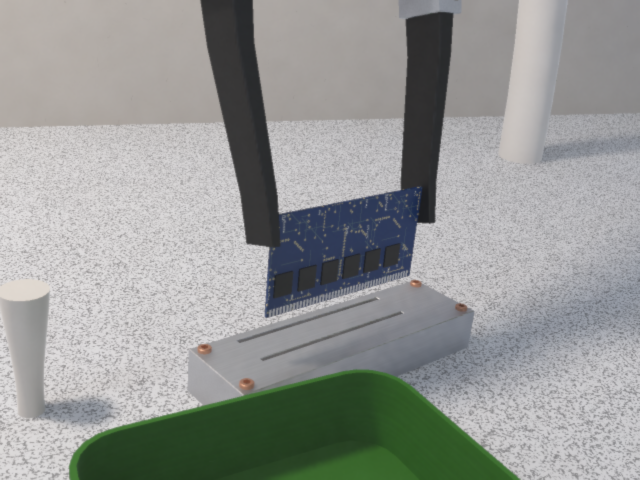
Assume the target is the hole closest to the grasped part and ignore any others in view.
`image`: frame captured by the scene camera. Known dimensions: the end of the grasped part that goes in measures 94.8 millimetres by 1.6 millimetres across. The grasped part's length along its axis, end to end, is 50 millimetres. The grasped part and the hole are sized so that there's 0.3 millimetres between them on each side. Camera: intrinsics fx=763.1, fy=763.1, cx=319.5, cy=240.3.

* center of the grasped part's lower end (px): (342, 295)

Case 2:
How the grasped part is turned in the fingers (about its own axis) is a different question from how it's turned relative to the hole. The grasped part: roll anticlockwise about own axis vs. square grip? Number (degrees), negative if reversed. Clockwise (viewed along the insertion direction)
+1
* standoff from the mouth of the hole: 23.9 mm
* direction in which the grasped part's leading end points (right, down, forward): [-0.09, 0.92, 0.38]
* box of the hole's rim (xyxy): [263, 312, 401, 359]

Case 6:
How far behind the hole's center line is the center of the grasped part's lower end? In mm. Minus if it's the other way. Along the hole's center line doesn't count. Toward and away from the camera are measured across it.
-3.0
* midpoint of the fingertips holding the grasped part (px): (347, 232)
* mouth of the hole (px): (337, 334)

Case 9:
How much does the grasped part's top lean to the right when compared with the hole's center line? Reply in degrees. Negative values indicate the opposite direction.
0
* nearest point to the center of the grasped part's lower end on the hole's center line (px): (341, 292)
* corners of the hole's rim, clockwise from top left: (263, 357), (398, 312), (401, 313), (266, 359)
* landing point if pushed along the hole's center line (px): (337, 336)
